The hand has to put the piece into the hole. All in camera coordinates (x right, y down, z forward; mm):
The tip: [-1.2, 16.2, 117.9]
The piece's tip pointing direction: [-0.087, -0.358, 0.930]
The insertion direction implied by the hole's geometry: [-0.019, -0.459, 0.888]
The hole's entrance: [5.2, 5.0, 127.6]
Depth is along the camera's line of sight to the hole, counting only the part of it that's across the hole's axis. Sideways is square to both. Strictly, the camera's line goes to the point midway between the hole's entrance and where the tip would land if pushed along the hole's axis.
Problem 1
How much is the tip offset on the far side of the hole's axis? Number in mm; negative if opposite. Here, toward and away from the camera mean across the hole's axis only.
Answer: 5.2
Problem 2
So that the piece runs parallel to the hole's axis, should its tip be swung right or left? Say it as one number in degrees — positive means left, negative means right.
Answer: -4
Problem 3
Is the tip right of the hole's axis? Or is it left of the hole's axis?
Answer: left
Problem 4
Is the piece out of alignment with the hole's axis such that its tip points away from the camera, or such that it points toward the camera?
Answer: away
